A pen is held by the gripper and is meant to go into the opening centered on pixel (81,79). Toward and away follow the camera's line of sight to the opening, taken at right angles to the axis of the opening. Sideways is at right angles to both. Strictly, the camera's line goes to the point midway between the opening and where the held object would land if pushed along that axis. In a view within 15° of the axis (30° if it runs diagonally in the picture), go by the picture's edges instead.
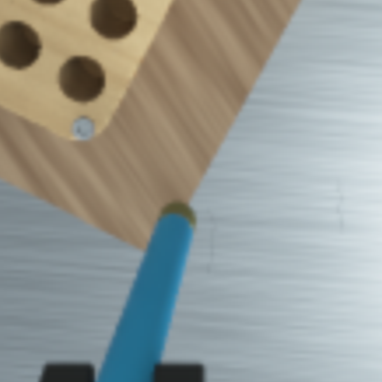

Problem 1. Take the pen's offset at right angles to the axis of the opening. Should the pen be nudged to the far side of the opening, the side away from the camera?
No

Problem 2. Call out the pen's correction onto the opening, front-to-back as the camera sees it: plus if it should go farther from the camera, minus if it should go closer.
-18.1 mm

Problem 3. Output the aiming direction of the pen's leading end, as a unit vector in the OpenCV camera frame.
[0.05, -0.29, 0.96]

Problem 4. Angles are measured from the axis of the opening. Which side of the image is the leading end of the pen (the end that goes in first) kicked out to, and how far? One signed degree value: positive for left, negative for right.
-2.2°

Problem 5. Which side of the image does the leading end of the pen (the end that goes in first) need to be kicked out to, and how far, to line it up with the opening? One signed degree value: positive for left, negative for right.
2.2°

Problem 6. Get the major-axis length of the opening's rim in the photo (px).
49

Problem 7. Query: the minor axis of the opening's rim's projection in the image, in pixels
46

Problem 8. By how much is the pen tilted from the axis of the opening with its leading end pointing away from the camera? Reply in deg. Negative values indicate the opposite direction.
1.2

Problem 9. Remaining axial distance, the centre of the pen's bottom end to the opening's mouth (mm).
Unclear when looking along the axis: about 4 to 32 mm. A side view would help.

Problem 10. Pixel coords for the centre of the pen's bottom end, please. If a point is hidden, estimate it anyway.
(177, 218)

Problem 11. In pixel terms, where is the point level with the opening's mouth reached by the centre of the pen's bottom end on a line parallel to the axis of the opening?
(183, 192)
